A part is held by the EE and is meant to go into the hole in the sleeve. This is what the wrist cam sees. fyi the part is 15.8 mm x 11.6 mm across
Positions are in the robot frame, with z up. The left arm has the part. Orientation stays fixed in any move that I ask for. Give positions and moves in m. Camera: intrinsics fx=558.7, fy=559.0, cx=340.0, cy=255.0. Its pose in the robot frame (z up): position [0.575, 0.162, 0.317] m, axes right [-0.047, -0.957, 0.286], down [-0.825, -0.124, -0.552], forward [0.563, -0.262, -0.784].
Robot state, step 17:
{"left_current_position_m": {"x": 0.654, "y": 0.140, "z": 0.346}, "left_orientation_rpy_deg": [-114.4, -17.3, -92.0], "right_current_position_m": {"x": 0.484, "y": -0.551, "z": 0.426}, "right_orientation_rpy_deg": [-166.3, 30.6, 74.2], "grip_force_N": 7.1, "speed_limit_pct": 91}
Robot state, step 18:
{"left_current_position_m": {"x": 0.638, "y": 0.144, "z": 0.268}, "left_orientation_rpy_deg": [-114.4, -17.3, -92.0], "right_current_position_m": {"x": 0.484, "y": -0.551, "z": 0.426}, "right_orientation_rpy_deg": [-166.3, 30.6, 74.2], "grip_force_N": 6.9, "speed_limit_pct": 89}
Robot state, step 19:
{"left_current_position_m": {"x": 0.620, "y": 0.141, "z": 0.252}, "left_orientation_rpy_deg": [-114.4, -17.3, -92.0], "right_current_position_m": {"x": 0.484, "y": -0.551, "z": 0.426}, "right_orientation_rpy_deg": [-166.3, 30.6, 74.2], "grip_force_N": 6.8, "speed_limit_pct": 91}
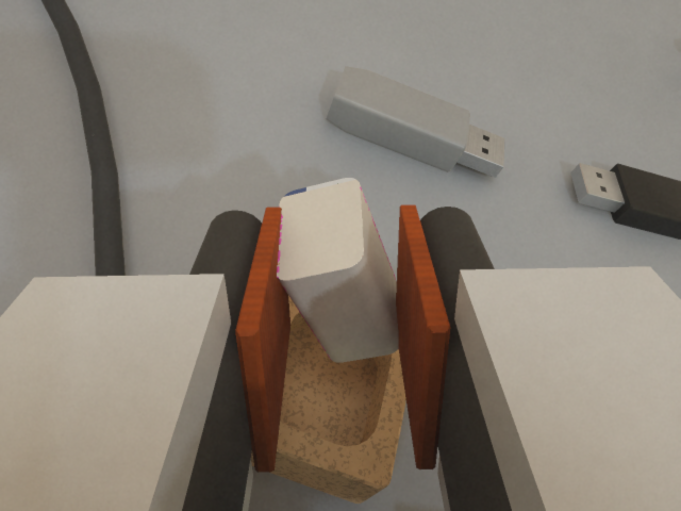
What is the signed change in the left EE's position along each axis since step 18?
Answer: {"x": -0.018, "y": -0.003, "z": -0.016}
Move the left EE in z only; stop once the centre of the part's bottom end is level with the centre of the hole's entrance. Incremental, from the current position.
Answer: {"x": 0.000, "y": 0.000, "z": -0.012}
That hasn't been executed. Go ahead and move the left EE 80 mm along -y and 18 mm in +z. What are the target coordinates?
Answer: {"x": 0.620, "y": 0.061, "z": 0.270}
